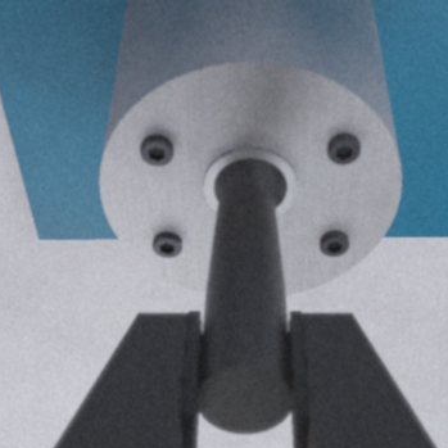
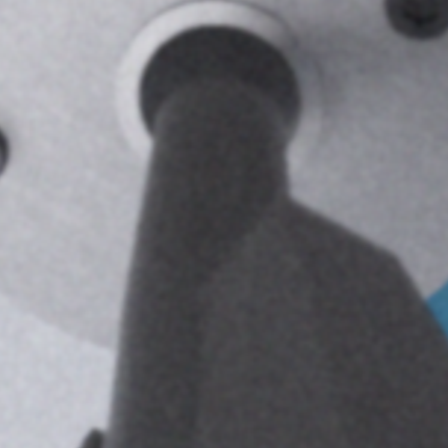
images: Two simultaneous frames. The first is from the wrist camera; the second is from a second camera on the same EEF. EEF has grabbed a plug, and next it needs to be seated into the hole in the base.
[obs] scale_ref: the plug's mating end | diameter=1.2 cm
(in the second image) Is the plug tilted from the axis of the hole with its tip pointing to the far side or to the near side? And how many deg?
near side, 2°
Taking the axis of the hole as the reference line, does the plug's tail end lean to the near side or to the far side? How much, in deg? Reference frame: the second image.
far side, 2°
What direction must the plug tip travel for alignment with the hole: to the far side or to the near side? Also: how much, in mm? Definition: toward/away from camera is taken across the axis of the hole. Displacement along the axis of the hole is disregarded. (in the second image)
far side, 0.5 mm
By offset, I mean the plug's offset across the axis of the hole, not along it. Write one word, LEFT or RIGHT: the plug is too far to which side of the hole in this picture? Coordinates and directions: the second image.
RIGHT
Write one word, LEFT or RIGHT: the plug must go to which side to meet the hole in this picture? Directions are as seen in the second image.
LEFT
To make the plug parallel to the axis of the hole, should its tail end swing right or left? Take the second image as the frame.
left
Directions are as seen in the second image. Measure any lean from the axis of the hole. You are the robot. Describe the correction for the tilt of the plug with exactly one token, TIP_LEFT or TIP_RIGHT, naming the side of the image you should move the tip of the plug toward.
TIP_RIGHT
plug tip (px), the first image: (246, 209)
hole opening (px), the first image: (250, 188)
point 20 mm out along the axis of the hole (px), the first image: (251, 269)
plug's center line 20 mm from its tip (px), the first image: (245, 281)
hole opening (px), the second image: (219, 102)
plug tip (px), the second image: (219, 135)
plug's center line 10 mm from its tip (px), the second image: (216, 208)
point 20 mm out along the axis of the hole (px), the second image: (178, 227)
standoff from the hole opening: 6.1 mm
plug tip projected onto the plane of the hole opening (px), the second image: (230, 100)
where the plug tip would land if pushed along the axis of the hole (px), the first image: (246, 185)
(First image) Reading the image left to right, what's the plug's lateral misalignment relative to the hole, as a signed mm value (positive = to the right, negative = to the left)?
-0.7 mm
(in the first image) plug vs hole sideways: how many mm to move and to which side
0.7 mm, right
